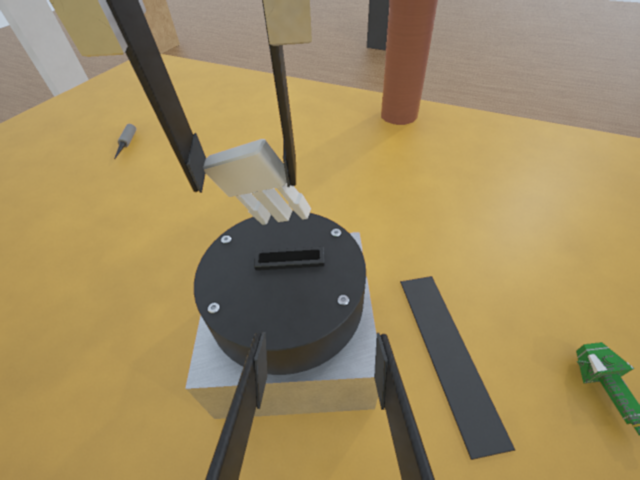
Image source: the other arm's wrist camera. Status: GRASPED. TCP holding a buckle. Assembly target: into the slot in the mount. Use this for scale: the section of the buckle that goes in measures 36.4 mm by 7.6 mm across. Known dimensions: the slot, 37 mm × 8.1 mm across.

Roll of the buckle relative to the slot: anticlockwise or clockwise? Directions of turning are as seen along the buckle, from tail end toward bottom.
Clockwise
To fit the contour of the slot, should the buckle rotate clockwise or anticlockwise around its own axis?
Anticlockwise
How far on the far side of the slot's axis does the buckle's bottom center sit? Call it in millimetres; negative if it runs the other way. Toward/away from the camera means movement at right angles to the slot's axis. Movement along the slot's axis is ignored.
9.7
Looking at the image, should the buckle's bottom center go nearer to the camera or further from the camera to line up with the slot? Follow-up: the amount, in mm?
9.7 mm nearer
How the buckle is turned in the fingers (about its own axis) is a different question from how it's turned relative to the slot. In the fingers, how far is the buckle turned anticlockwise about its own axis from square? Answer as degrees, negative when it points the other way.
-21
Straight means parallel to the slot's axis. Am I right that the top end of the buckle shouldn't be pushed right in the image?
No
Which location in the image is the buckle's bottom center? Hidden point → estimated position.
x=285, y=216
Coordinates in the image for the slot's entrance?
x=289, y=256
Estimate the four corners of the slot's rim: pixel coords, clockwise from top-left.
x=258, y=252, x=319, y=249, x=320, y=259, x=257, y=263
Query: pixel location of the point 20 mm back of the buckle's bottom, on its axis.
x=265, y=193
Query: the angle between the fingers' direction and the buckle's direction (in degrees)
28
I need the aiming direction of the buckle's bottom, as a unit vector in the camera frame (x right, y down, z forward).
[0.48, 0.58, 0.65]
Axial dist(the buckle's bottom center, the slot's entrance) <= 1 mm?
No
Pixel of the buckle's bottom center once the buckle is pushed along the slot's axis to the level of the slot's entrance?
x=290, y=243
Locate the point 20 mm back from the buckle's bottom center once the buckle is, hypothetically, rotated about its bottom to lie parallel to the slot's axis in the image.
x=281, y=189
